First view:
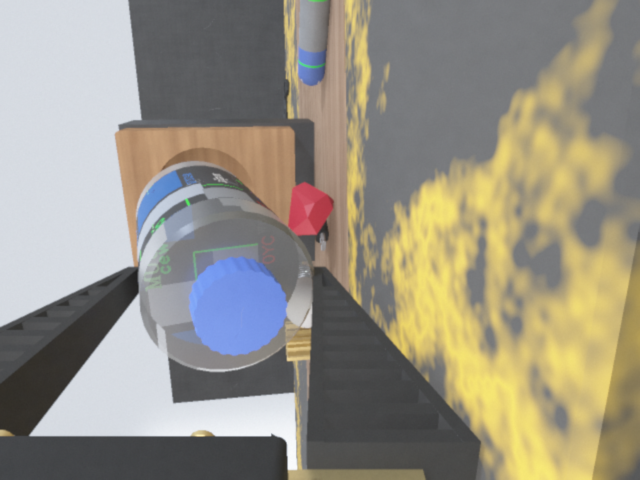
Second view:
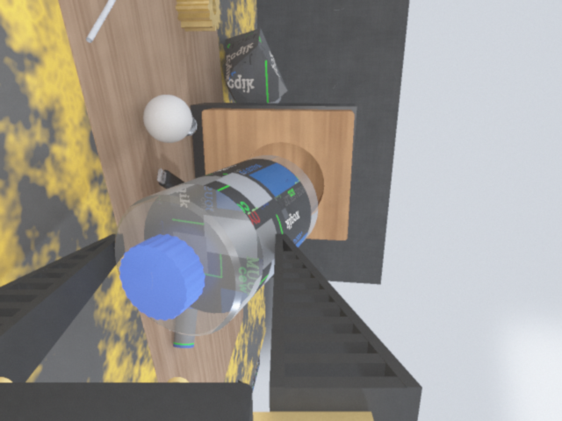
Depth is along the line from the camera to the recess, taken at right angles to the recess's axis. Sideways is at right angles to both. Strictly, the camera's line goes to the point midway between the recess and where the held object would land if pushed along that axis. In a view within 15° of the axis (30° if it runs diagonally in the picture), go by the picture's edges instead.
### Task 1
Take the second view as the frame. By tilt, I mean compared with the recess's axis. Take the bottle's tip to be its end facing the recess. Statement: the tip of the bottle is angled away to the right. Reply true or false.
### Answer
true
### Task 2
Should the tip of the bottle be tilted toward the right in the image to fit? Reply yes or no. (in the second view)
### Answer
no
